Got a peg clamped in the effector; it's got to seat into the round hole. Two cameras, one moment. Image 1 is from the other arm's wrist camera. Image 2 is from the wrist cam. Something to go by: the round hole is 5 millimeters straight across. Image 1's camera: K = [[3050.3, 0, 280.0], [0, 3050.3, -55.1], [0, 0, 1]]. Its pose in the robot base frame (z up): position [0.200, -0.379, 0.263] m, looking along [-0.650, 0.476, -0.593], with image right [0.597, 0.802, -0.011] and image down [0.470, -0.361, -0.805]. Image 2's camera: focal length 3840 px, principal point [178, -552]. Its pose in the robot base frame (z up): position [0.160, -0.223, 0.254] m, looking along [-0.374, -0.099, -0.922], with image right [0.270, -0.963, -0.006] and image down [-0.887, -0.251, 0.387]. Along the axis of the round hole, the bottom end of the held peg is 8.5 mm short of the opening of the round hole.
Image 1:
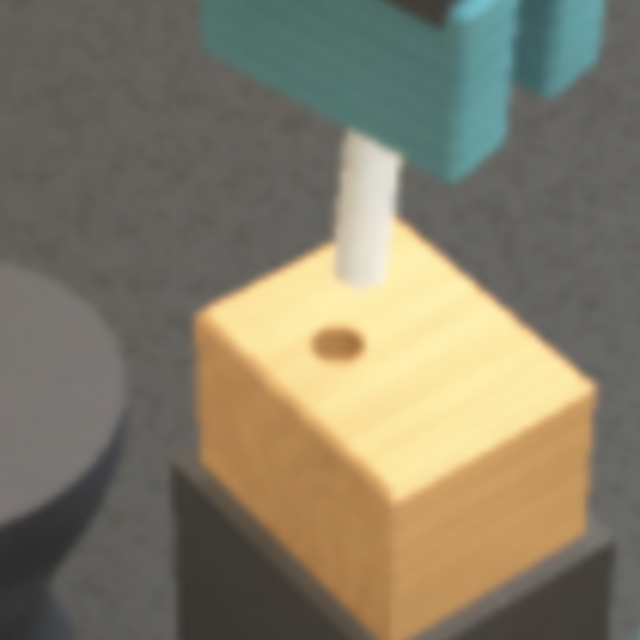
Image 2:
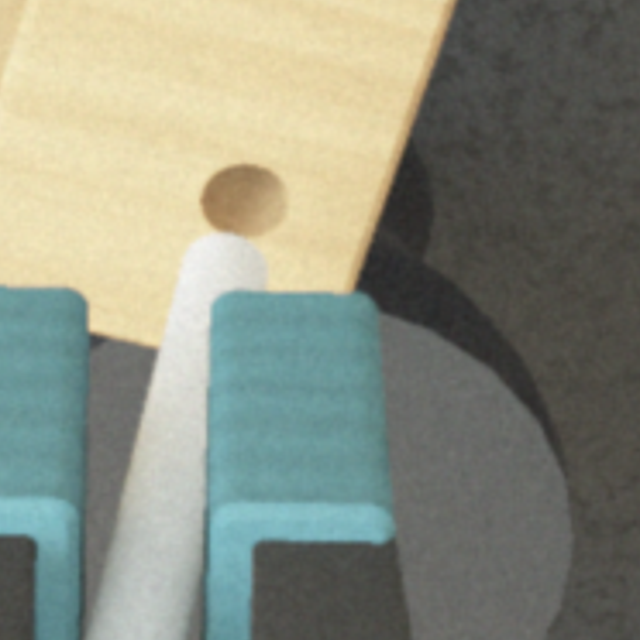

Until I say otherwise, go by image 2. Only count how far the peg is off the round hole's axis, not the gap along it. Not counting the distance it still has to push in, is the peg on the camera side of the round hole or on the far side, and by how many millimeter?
On the camera side, 1 mm.

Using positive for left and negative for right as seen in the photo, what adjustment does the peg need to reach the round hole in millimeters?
-1 mm

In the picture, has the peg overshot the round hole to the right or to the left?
It has overshot to the left.

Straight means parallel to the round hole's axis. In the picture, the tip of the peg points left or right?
right

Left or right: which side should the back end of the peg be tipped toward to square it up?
Right
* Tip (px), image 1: [357, 272]
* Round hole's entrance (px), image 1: [337, 344]
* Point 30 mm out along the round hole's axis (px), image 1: [338, 81]
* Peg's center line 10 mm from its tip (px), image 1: [369, 178]
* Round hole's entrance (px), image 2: [244, 201]
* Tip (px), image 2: [225, 270]
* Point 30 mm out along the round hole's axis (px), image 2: [251, 552]
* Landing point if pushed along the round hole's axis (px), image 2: [225, 180]
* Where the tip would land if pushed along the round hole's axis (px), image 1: [357, 343]
